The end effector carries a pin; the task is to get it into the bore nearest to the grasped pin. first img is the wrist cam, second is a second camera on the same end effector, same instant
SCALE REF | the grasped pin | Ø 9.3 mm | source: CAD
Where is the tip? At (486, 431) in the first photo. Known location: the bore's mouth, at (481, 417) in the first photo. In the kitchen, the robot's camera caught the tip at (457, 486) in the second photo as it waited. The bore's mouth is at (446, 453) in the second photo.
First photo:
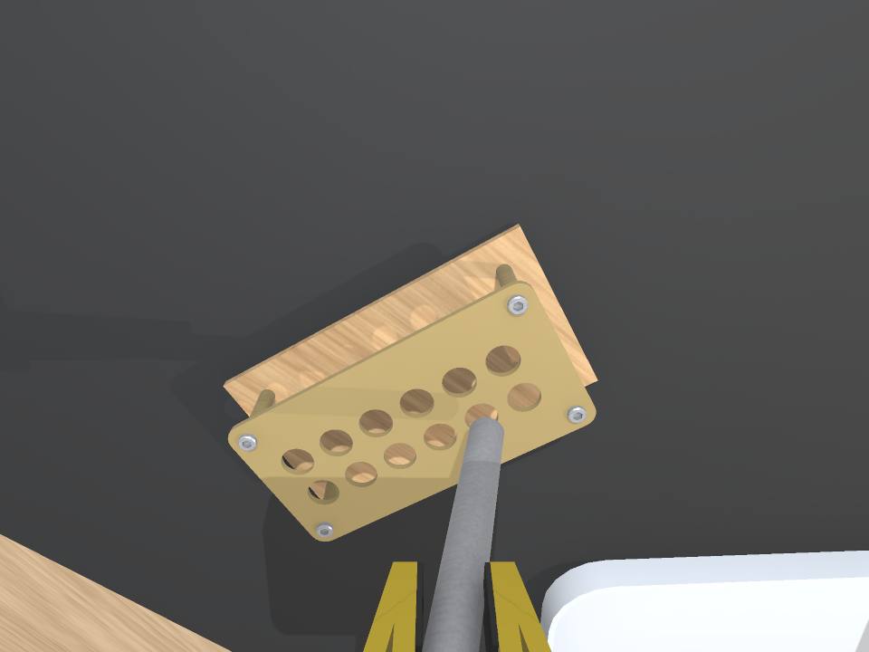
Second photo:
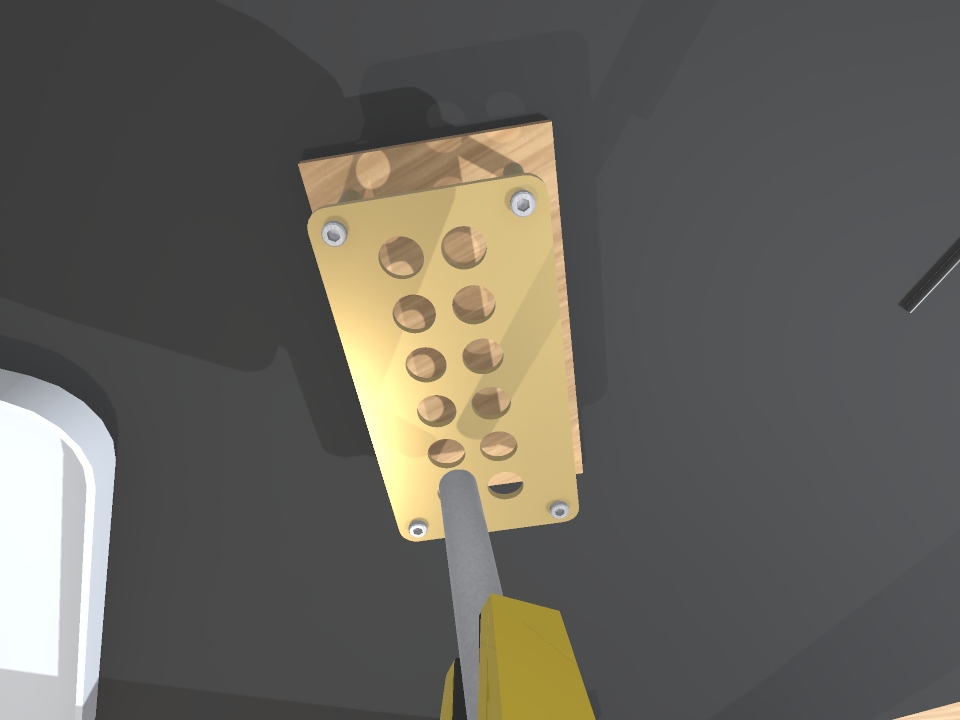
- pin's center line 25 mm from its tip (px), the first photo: (476, 494)
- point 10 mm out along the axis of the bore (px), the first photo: (485, 439)
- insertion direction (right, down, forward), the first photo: [-0.03, -0.43, 0.90]
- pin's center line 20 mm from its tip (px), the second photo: (466, 534)
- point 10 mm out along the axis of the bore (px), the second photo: (446, 479)
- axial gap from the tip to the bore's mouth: 11 mm
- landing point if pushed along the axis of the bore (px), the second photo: (457, 457)
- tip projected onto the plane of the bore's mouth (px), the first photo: (482, 408)

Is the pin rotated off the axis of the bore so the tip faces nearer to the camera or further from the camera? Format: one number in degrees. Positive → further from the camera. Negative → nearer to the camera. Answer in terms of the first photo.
4

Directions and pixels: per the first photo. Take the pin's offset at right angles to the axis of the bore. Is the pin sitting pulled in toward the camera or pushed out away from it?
Pulled in toward the camera, 3 mm.

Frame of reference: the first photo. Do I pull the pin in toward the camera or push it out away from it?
Push it out away from the camera, 3 mm.

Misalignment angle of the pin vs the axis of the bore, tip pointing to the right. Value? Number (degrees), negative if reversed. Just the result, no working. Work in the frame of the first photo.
12

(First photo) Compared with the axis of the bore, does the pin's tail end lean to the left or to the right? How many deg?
12° left

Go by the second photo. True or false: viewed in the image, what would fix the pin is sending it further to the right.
False

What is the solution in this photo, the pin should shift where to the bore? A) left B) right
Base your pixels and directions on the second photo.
A
